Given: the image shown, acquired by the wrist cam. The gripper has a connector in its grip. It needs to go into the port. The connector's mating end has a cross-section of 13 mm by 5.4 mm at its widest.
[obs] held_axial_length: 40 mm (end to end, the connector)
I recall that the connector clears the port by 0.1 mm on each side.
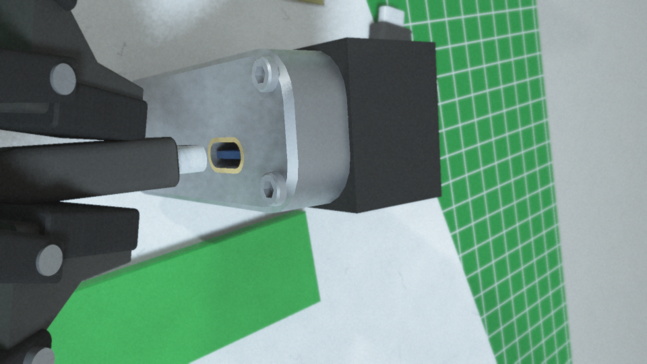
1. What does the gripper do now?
It's lined up and straight, so push it straight in.

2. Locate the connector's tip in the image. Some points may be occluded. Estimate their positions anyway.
x=193, y=157

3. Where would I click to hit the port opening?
x=225, y=155

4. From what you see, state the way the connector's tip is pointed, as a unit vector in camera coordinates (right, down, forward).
[0.78, -0.11, 0.62]

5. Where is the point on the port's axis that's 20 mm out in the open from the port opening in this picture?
x=134, y=164

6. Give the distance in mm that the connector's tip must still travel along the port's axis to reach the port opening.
7.5 mm

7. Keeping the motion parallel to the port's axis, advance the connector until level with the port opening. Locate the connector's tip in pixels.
x=225, y=154
